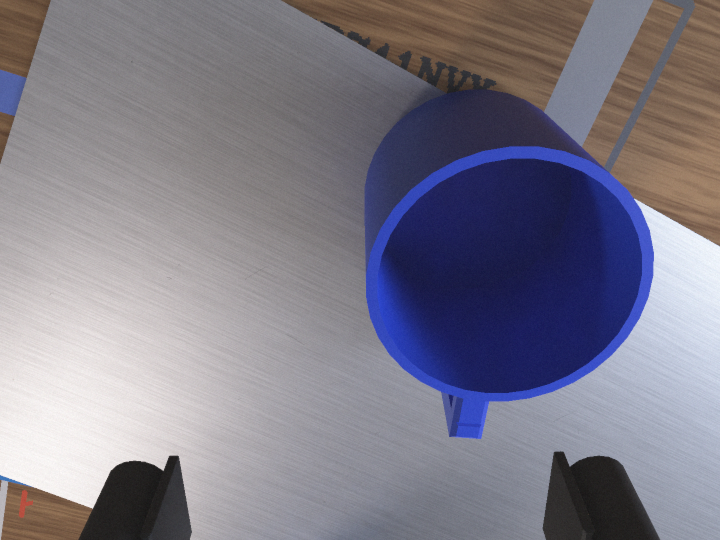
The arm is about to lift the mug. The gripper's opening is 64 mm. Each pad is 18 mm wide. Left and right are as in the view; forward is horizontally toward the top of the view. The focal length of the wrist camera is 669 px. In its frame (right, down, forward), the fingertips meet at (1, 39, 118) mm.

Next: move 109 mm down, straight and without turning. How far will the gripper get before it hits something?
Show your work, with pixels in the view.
Path of the gripper's tip: (366, 492) to (363, 243)
Height above the table: 172 mm to 63 mm
Nothing is in the way.
Answer: All the way
